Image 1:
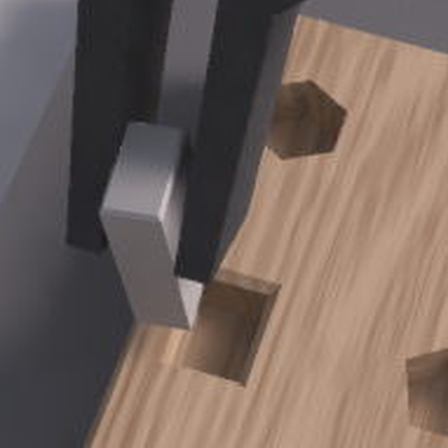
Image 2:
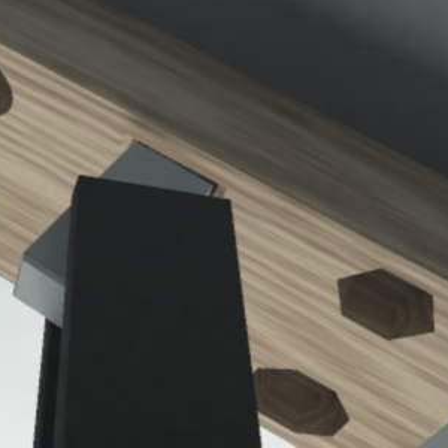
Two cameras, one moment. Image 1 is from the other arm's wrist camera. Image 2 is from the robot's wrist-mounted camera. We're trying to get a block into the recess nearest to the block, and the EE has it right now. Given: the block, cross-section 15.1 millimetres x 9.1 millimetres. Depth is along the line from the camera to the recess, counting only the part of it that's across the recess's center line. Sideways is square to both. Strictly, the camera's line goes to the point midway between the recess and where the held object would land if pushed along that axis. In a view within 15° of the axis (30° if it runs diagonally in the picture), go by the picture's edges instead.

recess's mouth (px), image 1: (221, 323)
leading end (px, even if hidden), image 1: (175, 286)
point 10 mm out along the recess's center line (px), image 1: (223, 289)
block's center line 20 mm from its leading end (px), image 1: (157, 219)
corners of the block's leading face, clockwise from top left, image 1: (162, 244), (209, 252), (188, 328), (141, 320)
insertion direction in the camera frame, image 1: [-0.03, 0.41, 0.91]
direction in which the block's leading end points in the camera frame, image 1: [0.11, 0.33, 0.94]
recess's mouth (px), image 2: (163, 185)
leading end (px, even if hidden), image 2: (167, 180)
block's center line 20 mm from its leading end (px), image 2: (108, 249)
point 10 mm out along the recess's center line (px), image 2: (141, 222)
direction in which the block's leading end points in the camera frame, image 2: [0.47, -0.42, 0.77]
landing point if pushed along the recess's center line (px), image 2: (180, 159)
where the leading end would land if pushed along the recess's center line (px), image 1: (175, 306)

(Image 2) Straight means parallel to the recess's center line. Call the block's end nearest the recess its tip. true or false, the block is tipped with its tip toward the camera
false

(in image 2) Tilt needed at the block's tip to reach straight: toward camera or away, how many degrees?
Toward, 6°

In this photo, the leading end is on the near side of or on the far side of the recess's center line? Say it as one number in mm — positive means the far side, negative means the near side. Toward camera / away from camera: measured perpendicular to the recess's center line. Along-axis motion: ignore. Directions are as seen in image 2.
-8.2

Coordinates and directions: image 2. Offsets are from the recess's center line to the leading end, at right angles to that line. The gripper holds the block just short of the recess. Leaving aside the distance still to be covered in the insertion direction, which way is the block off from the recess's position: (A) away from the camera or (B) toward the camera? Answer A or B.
B

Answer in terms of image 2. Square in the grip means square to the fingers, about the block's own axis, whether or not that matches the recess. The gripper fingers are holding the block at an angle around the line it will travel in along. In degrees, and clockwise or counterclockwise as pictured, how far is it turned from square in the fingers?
4 degrees, counterclockwise

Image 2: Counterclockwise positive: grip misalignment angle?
+4°

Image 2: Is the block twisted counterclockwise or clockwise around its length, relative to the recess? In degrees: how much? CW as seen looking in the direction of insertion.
4° counterclockwise

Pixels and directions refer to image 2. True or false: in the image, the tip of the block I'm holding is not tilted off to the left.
True

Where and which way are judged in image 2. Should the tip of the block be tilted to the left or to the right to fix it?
The tip should be tilted to the left.

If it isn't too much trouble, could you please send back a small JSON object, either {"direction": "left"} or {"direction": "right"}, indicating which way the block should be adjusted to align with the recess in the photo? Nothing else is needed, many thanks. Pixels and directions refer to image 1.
{"direction": "right"}

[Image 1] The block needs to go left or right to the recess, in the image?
Right
